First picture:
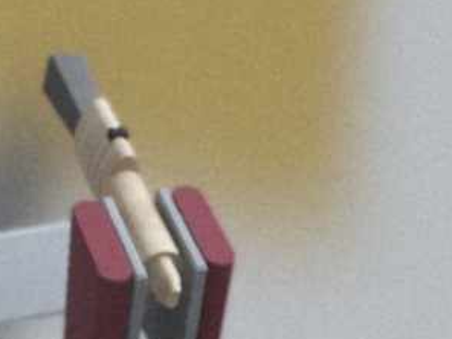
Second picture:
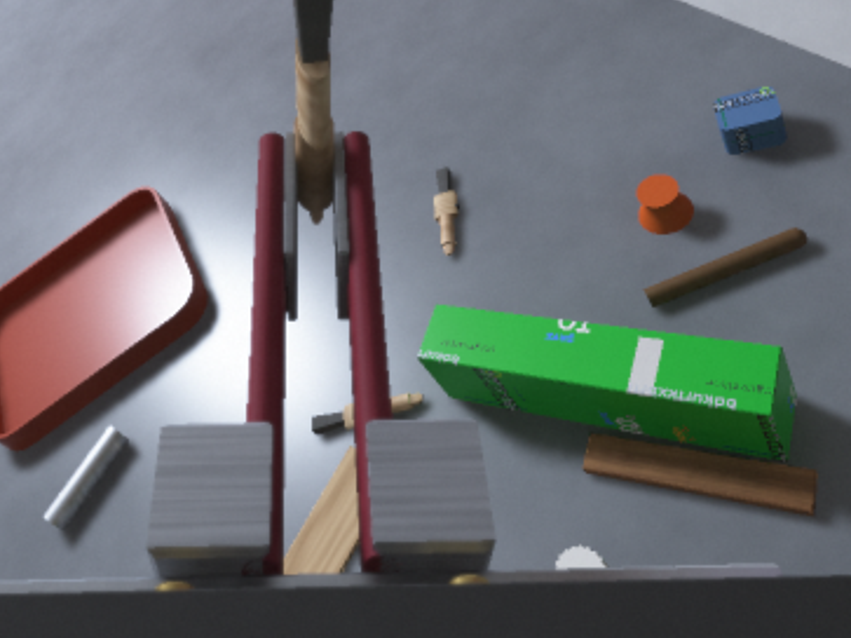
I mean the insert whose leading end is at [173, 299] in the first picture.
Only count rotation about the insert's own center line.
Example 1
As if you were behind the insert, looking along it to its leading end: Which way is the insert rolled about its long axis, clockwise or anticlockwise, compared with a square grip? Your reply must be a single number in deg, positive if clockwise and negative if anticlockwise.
-9
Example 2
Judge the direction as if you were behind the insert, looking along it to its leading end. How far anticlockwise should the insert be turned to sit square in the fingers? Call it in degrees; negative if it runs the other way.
-9
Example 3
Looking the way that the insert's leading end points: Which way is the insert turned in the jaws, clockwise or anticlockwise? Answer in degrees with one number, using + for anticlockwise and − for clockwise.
9
